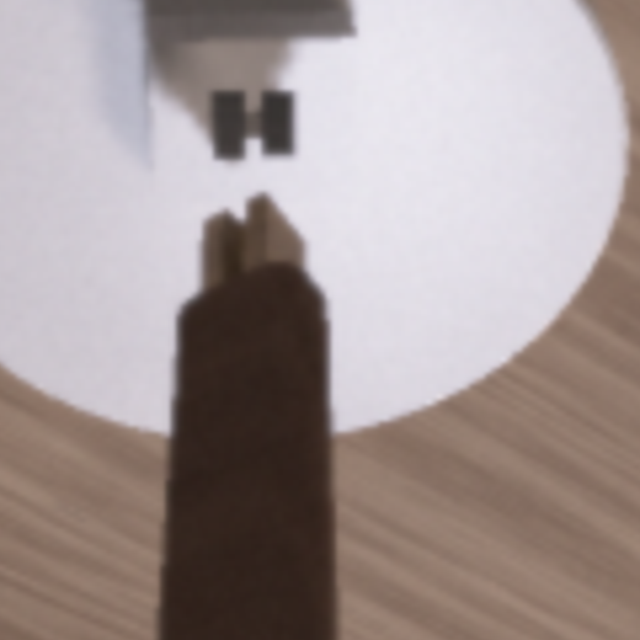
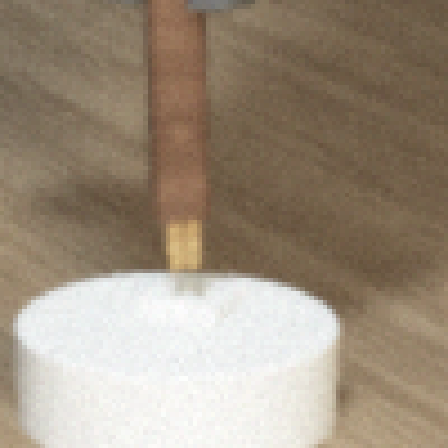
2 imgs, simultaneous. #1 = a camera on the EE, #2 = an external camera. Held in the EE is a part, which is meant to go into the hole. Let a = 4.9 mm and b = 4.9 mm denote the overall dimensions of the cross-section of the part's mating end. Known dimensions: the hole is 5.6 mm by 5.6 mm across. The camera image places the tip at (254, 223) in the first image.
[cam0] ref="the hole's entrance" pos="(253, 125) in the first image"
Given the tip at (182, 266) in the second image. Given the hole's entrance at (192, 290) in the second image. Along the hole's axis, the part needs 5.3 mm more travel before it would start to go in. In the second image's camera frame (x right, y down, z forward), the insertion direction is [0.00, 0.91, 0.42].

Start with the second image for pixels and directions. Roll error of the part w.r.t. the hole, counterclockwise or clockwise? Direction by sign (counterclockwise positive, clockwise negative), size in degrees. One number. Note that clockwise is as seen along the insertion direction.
31.4
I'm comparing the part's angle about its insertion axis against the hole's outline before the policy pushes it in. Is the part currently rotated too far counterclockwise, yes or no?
Yes.
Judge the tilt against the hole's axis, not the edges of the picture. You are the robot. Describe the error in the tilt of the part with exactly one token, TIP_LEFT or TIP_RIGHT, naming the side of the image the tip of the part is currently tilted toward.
TIP_RIGHT
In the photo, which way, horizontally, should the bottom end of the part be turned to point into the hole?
Left
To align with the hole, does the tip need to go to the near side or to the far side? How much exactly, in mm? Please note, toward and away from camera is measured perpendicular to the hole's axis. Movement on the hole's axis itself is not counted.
3.8 mm to the far side
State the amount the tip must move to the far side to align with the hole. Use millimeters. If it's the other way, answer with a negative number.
3.8
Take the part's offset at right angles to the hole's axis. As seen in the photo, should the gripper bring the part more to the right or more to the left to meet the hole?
It should bring it more to the right.
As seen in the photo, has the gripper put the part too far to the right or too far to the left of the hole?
It has put it too far to the left.
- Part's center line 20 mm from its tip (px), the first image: (250, 451)
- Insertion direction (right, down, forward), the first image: [-0.03, -0.56, 0.83]
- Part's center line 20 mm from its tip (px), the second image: (178, 145)
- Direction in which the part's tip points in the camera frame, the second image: [0.04, 0.91, 0.42]
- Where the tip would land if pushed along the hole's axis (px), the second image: (182, 297)
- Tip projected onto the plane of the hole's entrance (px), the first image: (252, 174)
